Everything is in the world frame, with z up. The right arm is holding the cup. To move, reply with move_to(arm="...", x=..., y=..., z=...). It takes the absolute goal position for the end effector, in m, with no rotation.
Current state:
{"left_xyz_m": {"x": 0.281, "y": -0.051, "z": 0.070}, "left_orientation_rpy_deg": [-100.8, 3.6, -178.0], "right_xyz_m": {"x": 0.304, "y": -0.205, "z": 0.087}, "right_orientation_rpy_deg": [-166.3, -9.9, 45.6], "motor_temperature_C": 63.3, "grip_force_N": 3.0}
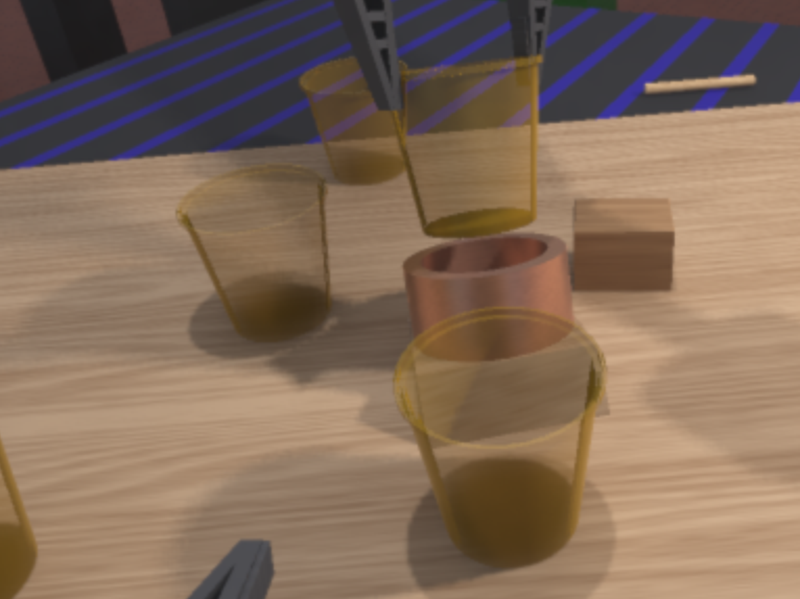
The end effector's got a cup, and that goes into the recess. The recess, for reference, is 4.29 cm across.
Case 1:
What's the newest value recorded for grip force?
3.0 N
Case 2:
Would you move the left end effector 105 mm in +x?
move_to(arm="left", x=0.386, y=-0.051, z=0.070)
